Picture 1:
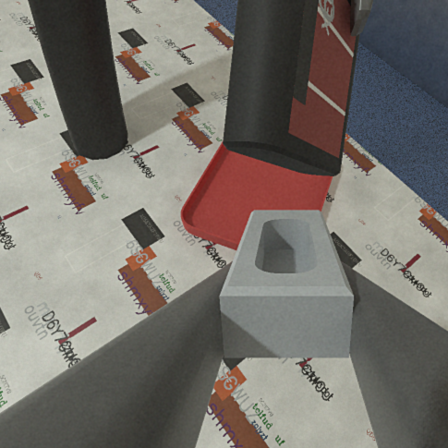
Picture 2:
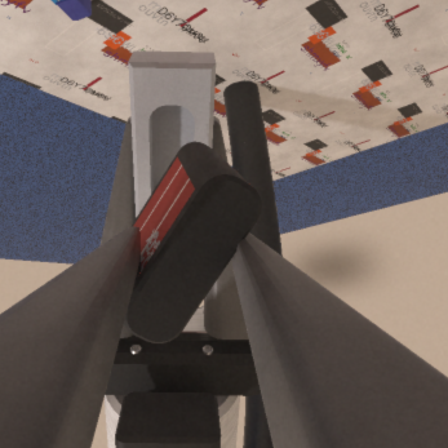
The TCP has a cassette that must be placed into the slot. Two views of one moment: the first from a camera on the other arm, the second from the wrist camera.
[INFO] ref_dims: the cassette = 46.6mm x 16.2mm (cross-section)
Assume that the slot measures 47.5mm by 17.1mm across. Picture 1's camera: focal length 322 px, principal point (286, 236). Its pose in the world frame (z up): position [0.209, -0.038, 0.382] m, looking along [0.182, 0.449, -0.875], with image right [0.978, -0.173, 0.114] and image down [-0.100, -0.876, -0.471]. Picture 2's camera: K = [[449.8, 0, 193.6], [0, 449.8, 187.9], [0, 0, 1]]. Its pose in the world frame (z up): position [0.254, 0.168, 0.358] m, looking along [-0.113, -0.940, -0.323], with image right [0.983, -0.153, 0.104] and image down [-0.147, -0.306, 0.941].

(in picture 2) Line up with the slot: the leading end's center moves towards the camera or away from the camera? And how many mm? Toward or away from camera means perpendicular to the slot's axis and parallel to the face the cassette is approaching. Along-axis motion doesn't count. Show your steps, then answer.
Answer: Picture 2: leading end at (172, 202), slot at (171, 163)
Picture 1: leading end at (289, 164), slot at (286, 240)
Let g be the gap along the axis, d the offset away from picture 2's camera, and s the offset to the right in picture 2
s ≈ 1.2 mm
In picture 2 it looks 13.5 mm out along the axis: 0.44 g + 0.9 d - 0.01 s = 13.5
In picture 1 it looks 21.7 mm out along the axis: 0.94 g - 0.35 d - 0.02 s = 21.7
Solving: g = 24.3 mm, d = 3.1 mm
=> 3.1 mm towards

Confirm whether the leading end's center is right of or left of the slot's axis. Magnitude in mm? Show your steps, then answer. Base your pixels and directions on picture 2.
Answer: Leading end at (172, 202), slot at (171, 163)
Gap along the axis ≈ 24.4 mm
Pushed straight in, it lands at (174, 171)
Its miss has a component of 3.1 px right
Scale that way ≈ 2.55 px/mm
Offset = 3.1 / 2.55 = 1.2 mm
=> 1.2 mm right

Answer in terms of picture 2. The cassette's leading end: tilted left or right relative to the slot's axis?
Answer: Left

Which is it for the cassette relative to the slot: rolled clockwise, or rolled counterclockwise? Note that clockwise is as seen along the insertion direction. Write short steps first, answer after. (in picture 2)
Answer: Across its leading end, its midline runs from (139, 254) to (206, 149)
Matched to the slot, that would run from (172, 262) to (171, 139)
So it's rolled about 33° clockwise
=> Clockwise

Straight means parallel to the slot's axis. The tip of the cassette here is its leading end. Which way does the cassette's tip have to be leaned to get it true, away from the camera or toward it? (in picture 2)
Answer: Toward

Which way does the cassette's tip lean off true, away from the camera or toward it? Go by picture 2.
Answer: Away

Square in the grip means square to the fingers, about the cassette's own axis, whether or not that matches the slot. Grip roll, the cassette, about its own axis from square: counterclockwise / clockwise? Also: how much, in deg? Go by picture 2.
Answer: 32° clockwise

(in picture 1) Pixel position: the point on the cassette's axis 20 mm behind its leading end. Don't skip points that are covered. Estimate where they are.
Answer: (298, 92)

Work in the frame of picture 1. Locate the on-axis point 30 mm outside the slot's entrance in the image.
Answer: (286, 143)

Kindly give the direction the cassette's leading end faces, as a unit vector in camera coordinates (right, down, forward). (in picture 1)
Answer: [-0.13, 0.99, 0.09]

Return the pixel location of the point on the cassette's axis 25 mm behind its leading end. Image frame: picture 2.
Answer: (180, 227)

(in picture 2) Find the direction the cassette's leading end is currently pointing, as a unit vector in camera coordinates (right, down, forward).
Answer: [-0.14, -0.25, 0.96]

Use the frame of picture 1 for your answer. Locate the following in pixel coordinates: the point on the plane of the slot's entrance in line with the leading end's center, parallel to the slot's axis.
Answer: (289, 243)

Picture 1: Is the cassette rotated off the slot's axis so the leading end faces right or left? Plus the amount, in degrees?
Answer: 7° left
